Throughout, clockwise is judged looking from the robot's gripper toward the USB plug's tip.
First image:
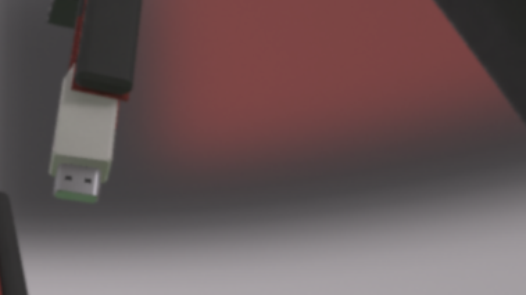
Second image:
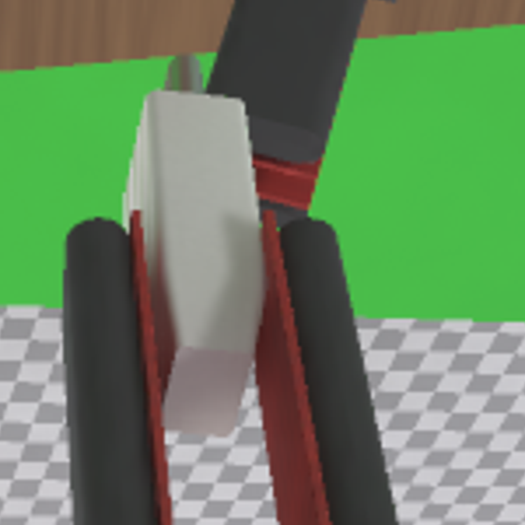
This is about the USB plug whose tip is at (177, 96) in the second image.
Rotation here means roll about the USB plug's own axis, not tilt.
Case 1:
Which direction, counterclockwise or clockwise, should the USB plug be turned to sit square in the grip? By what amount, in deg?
7 deg counterclockwise
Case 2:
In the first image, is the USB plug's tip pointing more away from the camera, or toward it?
Toward
